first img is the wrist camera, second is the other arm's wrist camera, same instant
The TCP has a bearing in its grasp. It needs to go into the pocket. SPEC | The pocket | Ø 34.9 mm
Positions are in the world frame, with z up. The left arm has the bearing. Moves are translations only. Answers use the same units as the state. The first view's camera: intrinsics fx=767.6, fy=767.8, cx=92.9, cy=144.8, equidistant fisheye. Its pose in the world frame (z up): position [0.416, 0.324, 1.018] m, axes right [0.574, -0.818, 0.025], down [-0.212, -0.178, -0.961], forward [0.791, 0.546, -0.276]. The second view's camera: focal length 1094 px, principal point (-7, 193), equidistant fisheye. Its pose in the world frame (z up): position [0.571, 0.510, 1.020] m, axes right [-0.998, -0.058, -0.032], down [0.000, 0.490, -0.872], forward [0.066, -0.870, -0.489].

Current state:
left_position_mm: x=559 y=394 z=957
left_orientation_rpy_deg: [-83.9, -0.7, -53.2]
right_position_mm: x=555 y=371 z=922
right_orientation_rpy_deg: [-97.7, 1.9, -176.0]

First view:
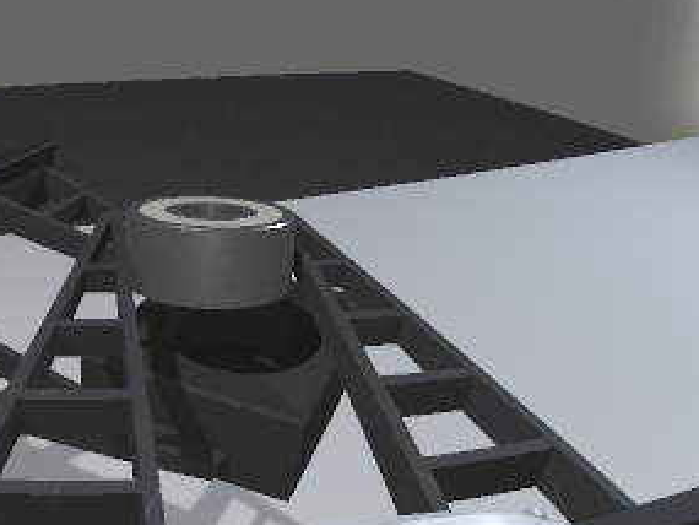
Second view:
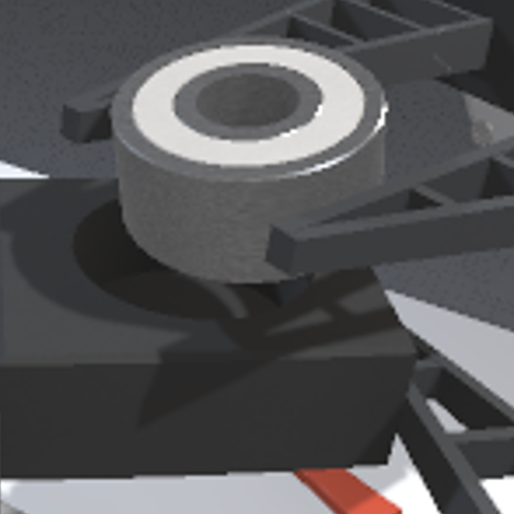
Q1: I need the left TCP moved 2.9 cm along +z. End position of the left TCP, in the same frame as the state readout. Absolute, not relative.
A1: x=559 y=394 z=986

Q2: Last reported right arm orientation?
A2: [-97.7, 1.9, -176.0]

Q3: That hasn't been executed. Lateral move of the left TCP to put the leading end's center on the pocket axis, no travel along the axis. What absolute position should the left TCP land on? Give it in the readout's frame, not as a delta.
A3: x=565 y=387 z=957
